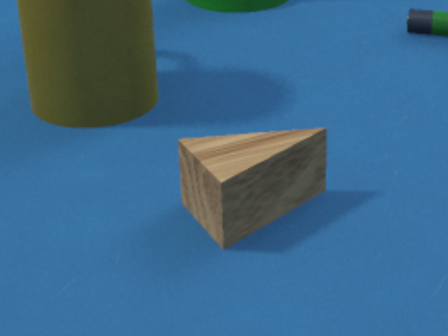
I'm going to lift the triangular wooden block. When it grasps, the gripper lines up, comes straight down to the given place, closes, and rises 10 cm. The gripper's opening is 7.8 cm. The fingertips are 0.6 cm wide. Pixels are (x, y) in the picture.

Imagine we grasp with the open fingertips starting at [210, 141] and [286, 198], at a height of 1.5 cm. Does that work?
Yes
